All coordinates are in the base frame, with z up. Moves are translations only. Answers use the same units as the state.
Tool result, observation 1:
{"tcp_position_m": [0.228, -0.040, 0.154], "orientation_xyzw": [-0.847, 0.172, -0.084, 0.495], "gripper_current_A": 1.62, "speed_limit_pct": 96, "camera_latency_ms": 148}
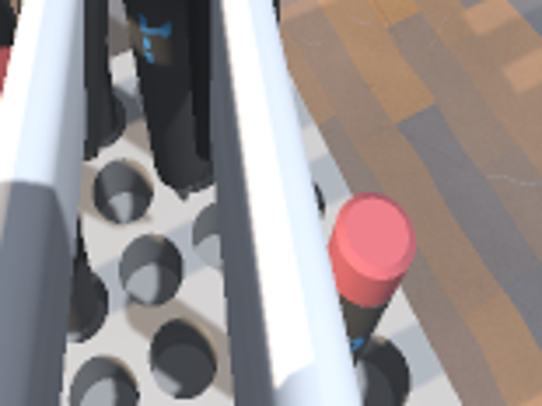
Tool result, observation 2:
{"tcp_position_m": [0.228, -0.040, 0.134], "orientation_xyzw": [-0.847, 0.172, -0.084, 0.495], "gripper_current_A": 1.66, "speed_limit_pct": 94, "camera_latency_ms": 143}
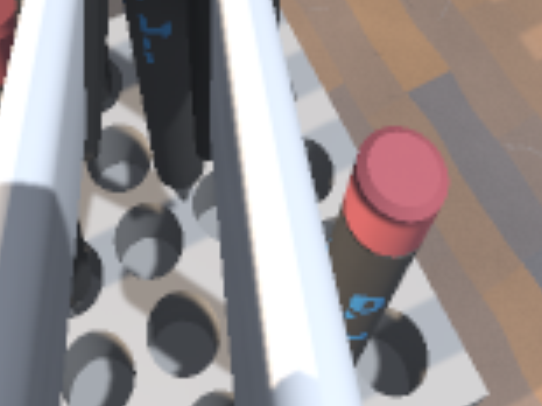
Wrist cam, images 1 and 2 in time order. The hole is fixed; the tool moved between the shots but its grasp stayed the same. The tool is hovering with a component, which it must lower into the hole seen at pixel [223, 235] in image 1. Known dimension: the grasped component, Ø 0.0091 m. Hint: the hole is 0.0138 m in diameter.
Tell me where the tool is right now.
[0.228, -0.040, 0.134]
